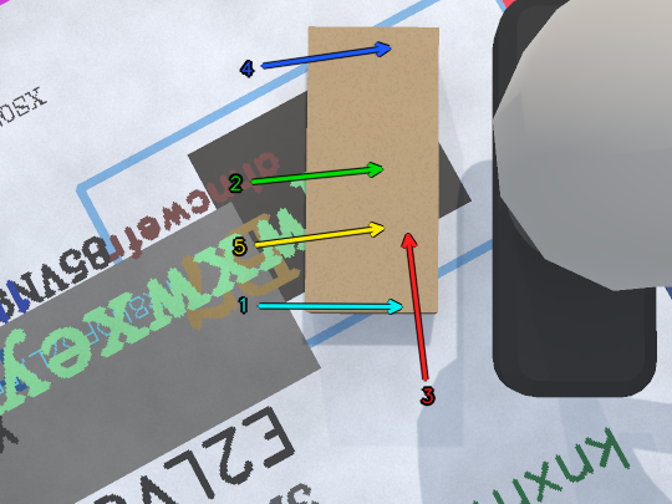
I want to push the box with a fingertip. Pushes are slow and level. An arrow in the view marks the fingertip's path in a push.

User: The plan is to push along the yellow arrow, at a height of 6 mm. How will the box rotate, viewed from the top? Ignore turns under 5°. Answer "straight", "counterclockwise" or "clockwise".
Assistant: counterclockwise
